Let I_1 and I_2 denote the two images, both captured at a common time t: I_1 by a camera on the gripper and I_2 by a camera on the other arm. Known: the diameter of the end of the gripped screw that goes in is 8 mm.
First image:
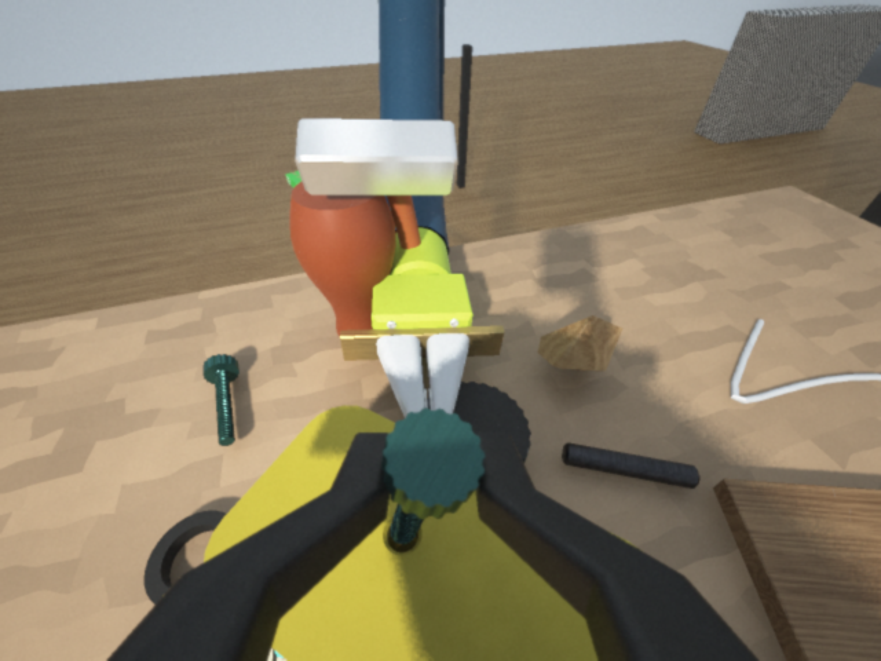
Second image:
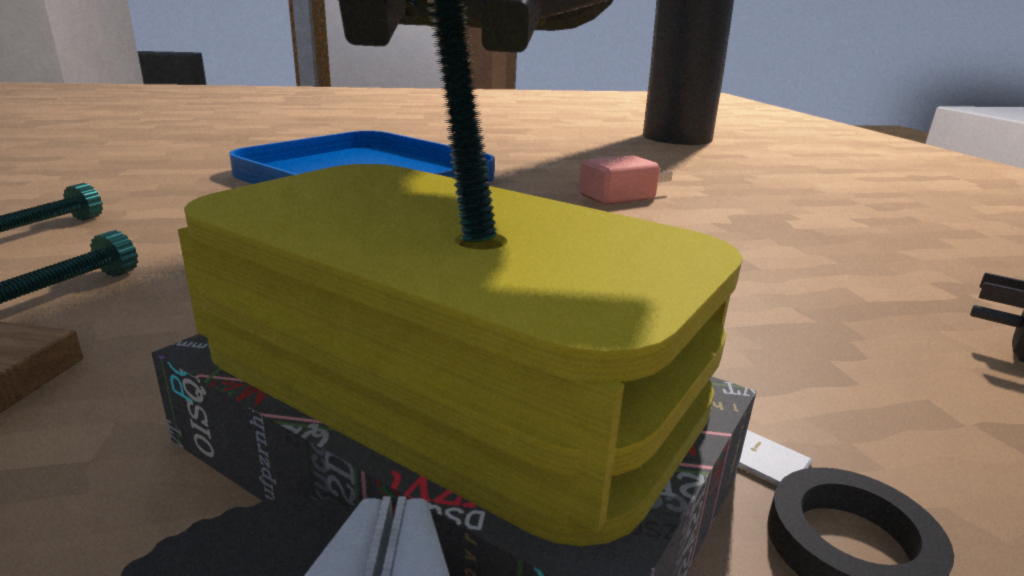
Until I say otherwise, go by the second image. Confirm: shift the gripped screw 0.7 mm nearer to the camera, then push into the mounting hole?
No. That move goes the wrong way. Tilt the gripped screw's tail end 9 deg to the right and 6 deg nearer to the camera, pivoting on its bottom. Shift the gripped screw 0.7 mm further from the camera. Then slide it straight in.
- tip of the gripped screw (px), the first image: (403, 530)
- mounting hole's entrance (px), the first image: (402, 533)
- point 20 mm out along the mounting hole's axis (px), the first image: (397, 507)
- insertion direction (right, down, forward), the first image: [0.00, 0.70, 0.71]
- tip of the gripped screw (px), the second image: (479, 237)
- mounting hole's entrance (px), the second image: (481, 240)
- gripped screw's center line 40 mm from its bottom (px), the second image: (452, 41)
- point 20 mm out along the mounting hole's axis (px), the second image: (483, 148)
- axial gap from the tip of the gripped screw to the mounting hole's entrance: 0.8 mm
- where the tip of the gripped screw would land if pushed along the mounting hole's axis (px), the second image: (479, 241)
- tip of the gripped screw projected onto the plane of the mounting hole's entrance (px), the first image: (403, 531)

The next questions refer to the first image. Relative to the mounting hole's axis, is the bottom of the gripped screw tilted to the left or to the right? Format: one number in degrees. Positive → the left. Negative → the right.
+8

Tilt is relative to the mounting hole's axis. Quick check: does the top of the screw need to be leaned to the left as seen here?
Yes.
